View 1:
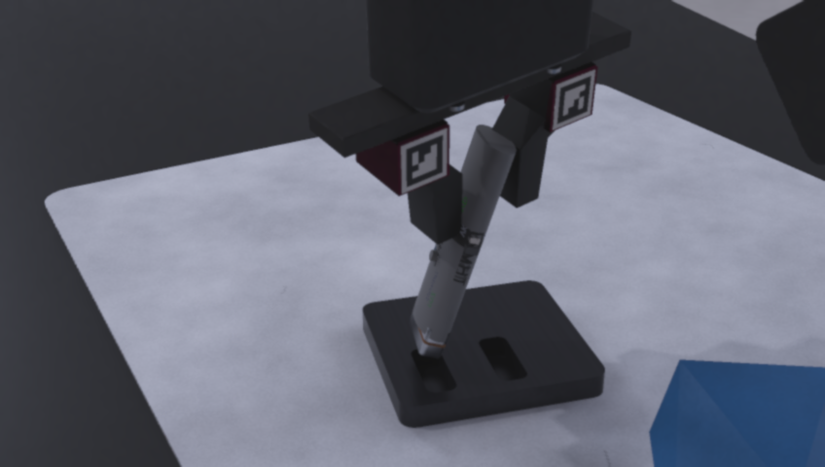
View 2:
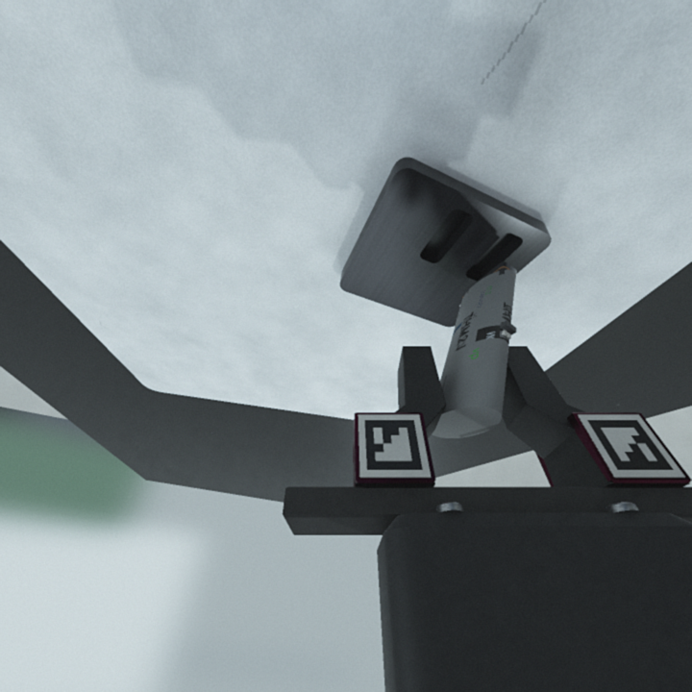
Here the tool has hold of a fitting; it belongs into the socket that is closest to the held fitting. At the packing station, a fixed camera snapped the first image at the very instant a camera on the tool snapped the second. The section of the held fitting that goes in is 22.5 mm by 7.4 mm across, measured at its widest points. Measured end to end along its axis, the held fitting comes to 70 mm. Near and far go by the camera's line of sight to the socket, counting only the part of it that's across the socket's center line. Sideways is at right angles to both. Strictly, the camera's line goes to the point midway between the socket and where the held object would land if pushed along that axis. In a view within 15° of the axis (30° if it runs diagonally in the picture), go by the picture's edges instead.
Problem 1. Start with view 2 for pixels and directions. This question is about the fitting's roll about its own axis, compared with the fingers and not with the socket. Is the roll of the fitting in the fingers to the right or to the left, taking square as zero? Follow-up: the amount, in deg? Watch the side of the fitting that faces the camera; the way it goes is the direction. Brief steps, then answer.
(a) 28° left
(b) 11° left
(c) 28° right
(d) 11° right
Across its leading end, its midline runs from (482, 277) to (494, 287)
Square in the fingers, that would run from (479, 280) to (497, 284)
So it's rolled about 28° to the right
Answer: c

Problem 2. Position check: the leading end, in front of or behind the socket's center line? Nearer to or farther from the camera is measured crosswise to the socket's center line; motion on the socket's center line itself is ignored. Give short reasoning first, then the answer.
View 2: leading end at (488, 282), socket at (492, 259)
View 1: leading end at (424, 339), socket at (433, 368)
Let g be the gap along the axis, d the offset away from view 2's camera, and s the offset to the right in view 2
s ≈ -3.4 mm
In view 2 it looks 8.6 mm out along the axis: 0.67 g + 0.74 d + 0.01 s = 8.6
In view 1 it looks -2.7 mm across the axis (right is positive): -0.92 d - 0.4 s = -2.7
Solving: g = 8.0 mm, d = 4.4 mm
Answer: behind

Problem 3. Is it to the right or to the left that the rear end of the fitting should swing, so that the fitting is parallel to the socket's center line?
right

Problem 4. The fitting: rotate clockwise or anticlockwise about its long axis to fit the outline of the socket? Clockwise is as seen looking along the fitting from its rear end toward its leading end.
anticlockwise

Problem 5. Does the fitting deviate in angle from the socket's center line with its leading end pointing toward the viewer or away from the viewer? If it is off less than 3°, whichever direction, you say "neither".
away

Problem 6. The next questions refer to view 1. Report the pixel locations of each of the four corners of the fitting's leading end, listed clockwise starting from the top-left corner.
(409, 321), (429, 324), (441, 359), (419, 355)

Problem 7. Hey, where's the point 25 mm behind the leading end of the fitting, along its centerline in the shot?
(448, 271)

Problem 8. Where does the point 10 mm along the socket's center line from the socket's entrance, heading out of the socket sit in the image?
(433, 342)

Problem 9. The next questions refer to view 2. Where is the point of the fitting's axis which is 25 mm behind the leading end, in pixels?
(480, 320)

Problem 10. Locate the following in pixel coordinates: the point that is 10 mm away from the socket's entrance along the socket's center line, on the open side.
(496, 275)

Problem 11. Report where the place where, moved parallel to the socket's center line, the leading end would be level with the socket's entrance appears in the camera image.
(485, 269)

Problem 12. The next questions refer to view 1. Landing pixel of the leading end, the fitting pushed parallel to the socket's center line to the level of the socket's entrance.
(424, 360)
